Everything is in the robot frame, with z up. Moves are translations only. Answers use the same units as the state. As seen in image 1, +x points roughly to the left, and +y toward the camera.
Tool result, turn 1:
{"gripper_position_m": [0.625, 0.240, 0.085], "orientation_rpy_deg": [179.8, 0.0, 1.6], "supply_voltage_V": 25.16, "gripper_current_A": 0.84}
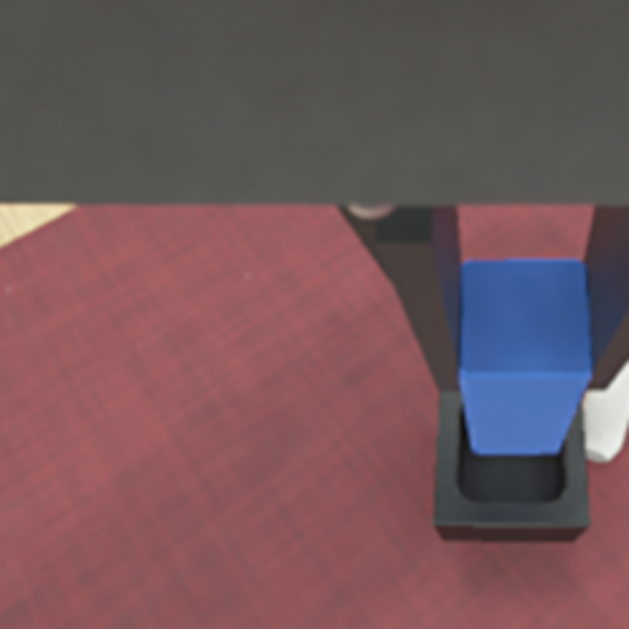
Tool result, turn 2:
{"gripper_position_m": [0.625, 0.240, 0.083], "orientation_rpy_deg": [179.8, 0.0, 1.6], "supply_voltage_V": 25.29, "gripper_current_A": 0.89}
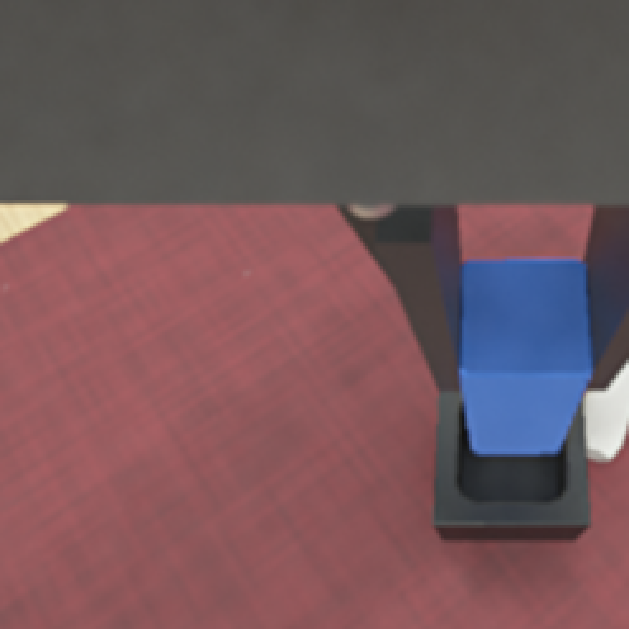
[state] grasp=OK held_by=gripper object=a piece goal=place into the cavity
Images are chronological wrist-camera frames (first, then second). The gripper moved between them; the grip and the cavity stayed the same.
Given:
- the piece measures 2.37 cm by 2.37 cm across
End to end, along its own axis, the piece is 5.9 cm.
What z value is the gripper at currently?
0.083 m
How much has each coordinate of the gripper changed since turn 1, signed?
[0.000, 0.000, -0.002]
